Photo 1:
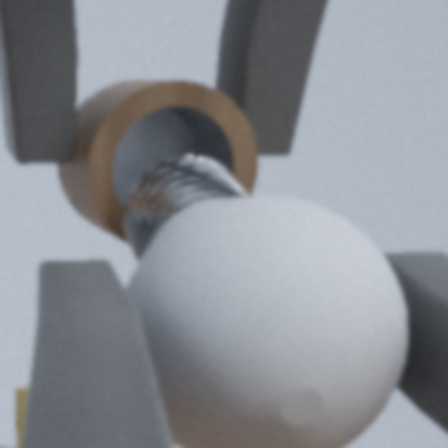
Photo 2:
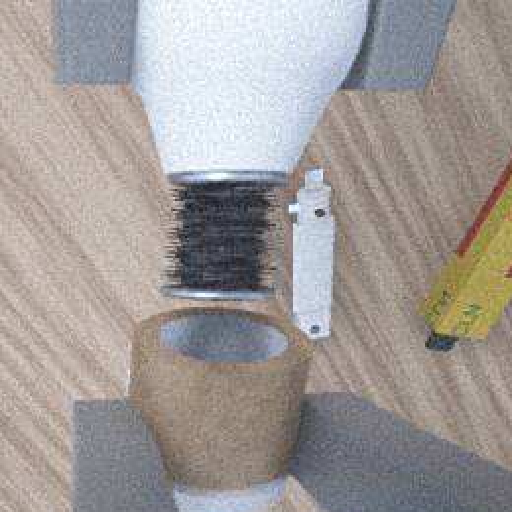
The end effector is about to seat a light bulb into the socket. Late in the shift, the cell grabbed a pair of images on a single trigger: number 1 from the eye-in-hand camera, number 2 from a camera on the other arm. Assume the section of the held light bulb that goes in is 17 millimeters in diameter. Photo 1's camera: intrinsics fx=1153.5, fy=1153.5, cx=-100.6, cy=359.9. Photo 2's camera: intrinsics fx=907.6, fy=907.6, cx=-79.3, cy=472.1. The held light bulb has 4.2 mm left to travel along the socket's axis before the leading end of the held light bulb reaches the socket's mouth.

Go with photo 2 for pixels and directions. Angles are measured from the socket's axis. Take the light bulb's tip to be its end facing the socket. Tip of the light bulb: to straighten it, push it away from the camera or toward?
Away
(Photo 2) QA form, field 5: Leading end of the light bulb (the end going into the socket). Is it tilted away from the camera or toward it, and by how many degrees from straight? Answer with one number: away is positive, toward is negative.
-16°
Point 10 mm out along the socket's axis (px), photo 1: (195, 175)
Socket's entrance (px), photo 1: (173, 169)
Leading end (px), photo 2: (215, 297)
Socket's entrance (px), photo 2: (221, 338)
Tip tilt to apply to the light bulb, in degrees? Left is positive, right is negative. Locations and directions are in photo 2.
+3°
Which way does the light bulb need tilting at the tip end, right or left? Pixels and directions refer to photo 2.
Left
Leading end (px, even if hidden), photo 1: (180, 210)
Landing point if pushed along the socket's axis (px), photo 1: (171, 207)
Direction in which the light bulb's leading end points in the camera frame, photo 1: [-0.03, -0.50, 0.87]
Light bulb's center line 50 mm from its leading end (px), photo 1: (297, 398)
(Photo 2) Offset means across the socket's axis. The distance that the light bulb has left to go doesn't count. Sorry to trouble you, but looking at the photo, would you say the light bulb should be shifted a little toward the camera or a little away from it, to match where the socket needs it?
toward
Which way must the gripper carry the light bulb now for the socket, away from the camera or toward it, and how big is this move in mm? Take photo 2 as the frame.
Toward the camera, 5.1 mm.
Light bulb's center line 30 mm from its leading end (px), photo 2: (236, 73)
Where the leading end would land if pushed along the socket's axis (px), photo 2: (211, 324)
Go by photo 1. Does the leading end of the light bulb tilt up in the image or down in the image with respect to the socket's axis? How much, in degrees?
Up, 16°
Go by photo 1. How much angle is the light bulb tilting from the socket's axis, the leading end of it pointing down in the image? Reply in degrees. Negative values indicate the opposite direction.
-16
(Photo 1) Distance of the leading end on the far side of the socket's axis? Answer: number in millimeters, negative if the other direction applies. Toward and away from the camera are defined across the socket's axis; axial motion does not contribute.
1.7
